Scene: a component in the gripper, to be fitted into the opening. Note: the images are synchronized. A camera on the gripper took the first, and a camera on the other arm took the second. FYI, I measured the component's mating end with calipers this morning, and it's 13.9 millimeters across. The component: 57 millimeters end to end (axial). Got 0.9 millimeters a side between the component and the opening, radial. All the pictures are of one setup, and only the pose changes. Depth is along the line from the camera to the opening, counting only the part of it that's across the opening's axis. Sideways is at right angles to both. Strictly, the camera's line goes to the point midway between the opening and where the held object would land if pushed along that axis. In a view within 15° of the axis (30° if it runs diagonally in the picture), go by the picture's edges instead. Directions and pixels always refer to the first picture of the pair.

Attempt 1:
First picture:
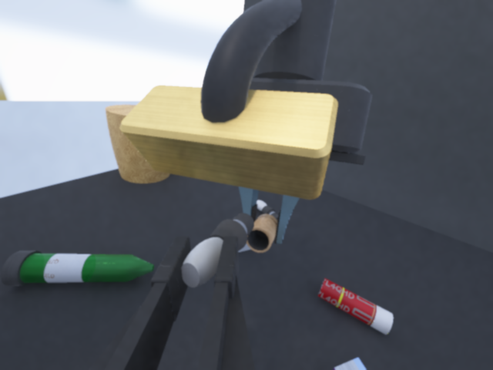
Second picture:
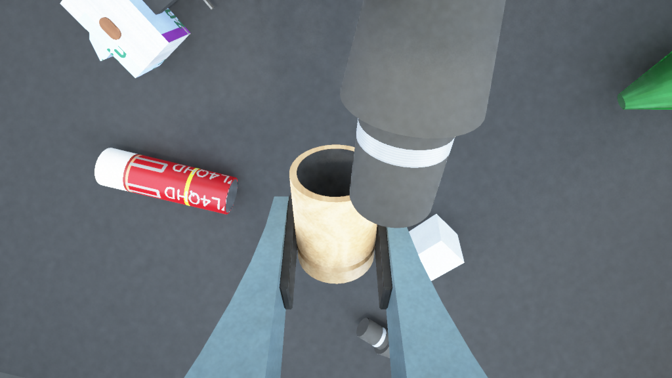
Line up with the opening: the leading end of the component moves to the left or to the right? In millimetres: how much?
14.1 mm right
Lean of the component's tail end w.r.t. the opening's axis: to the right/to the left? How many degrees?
3.5° left
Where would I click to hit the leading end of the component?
[244, 222]
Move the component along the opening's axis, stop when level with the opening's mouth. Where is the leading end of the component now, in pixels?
[247, 219]

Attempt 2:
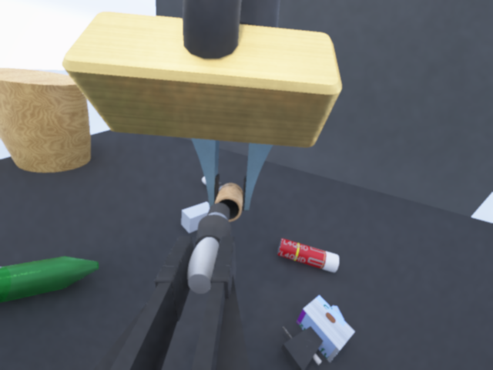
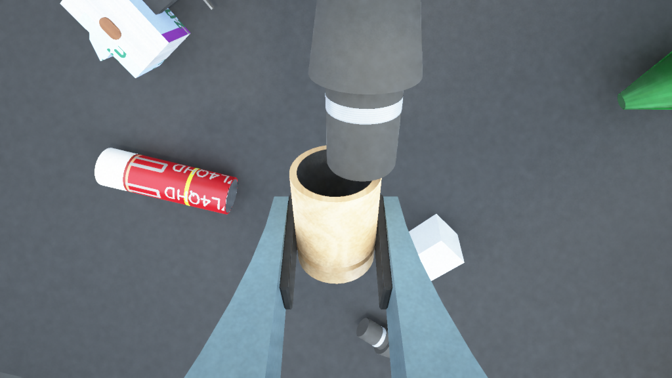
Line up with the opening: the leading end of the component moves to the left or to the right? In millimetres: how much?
4.8 mm right
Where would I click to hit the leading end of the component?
[219, 211]
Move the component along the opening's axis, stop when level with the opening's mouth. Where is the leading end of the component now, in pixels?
[219, 210]

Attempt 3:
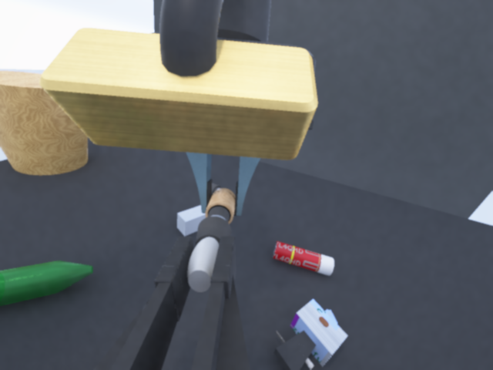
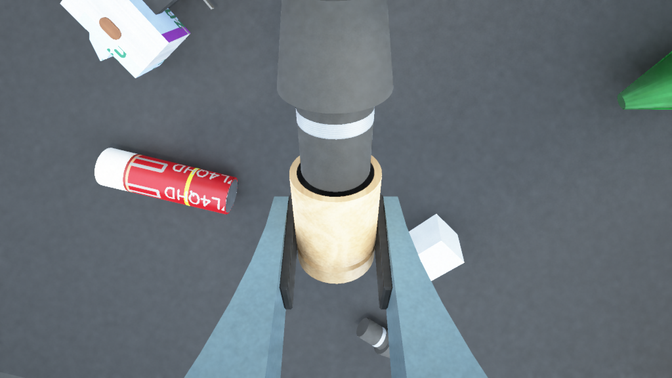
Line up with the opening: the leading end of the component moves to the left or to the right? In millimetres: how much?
0.0 mm
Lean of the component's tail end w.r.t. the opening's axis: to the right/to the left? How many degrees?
0.0°
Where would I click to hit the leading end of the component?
[219, 215]
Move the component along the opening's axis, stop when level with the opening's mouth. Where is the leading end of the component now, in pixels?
[219, 215]

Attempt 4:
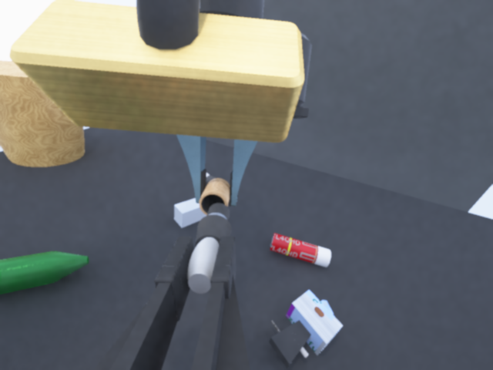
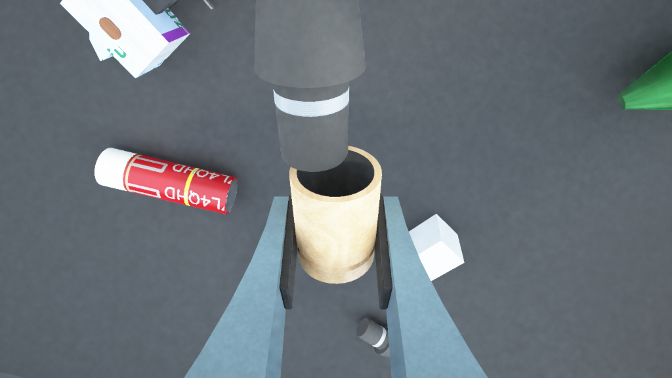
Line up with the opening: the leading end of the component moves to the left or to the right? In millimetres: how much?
5.3 mm left
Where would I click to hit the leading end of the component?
[219, 211]
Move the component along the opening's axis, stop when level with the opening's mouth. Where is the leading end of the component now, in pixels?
[219, 210]

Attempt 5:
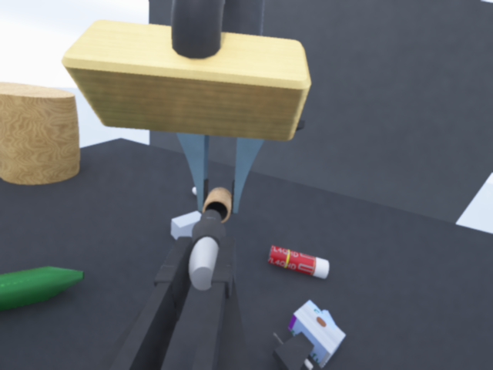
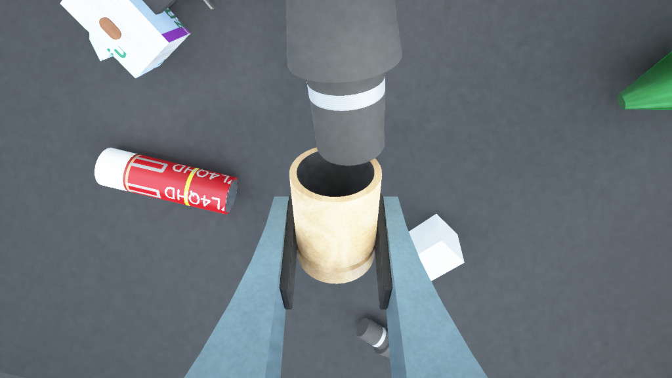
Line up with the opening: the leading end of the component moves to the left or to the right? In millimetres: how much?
2.1 mm right
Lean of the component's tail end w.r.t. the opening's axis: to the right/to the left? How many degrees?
4.7° right
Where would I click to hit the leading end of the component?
[210, 218]
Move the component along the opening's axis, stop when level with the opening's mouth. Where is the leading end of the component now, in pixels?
[211, 216]

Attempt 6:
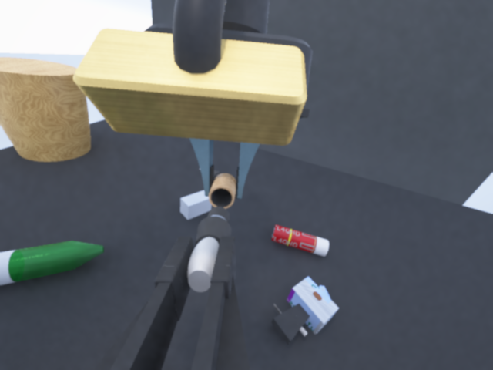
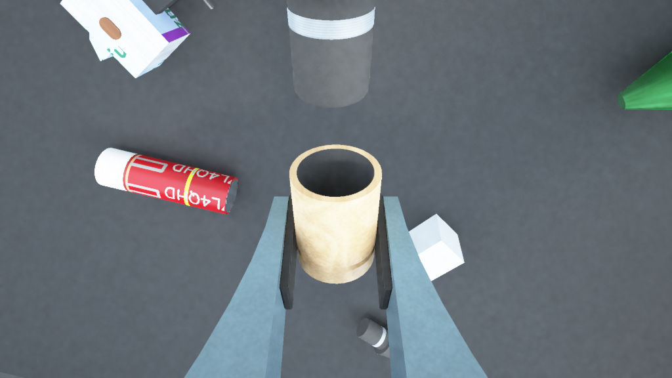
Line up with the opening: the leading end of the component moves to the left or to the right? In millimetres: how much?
1.7 mm left
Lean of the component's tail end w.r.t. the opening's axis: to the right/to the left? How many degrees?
1.0° left
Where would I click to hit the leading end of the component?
[219, 215]
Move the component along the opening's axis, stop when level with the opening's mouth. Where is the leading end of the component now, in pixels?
[222, 203]
